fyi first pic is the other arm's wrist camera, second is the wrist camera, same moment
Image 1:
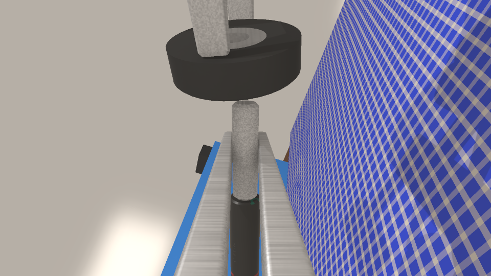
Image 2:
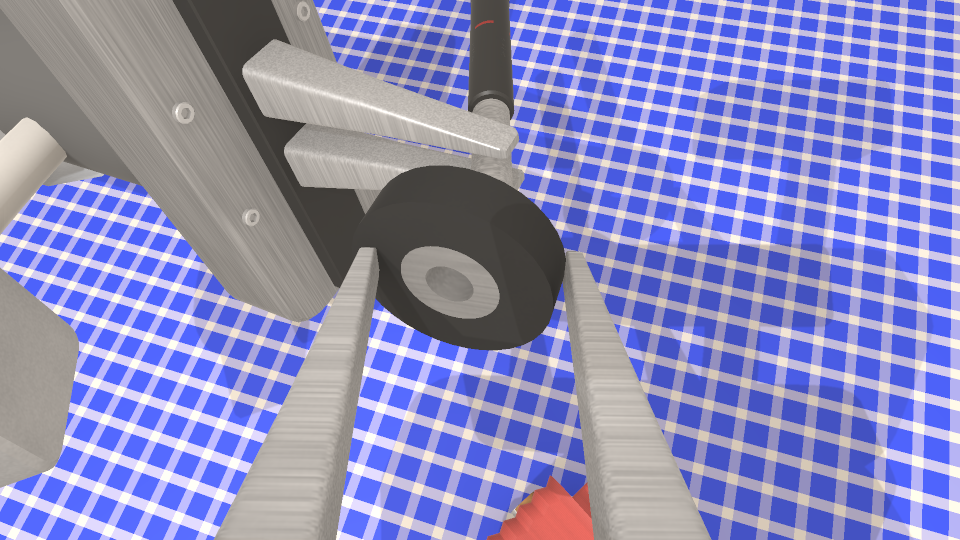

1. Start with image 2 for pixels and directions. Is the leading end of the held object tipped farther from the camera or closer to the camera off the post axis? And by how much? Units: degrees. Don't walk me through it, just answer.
farther, 2°
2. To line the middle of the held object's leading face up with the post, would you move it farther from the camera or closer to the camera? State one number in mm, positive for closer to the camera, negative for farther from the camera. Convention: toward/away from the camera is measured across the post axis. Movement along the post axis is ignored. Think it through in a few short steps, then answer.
Image 2: leading end at [468, 244], post at [492, 213]
Image 1: leading end at [236, 71], post at [245, 102]
Let g be the gap along the axis, d the offset away from image 2's camera, and s the offset to the right in image 2
s ≈ -4.7 mm
In image 2 it looks 5.9 mm out along the axis: 0.71 g + 0.7 d + 0.02 s = 5.9
In image 1 it looks 9.3 mm out along the axis: 0.98 g - 0.03 d + 0.19 s = 9.3
Solving: g = 10.3 mm, d = -1.9 mm
So: -1.9
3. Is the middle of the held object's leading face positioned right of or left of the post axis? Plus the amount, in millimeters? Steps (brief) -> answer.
Leading end at [468, 244], post at [492, 213]
Gap along the axis ≈ 10.4 mm
Pushed straight on, it lands at [469, 206]
Its miss has a component of 22.9 px left
Scale that way ≈ 4.87 px/mm
Offset = 22.9 / 4.87 = 4.7 mm
So: left, 4.7 mm
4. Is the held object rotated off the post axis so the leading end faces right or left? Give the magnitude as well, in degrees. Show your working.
Leading end at [468, 244]
10 mm back along its center line: [450, 282]
If it were straight, that would be at [467, 285]
The difference has a component of 16.9 px left
At about 5.48 px/mm, that's 16.9 / 5.48 = 3.1 mm
Its rear end leans asin(3.1 / 10) = 18° that way, so its leading end points right
So: right, 18°
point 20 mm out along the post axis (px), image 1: [245, 39]
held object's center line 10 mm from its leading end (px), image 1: [233, 39]
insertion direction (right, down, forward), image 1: [0.00, 0.95, 0.31]
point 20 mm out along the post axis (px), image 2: [492, 290]
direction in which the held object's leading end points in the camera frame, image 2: [0.31, -0.71, 0.63]
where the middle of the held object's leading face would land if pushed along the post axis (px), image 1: [236, 105]
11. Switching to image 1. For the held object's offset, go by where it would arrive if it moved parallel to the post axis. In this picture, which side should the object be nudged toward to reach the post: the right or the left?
It should be nudged toward the right.
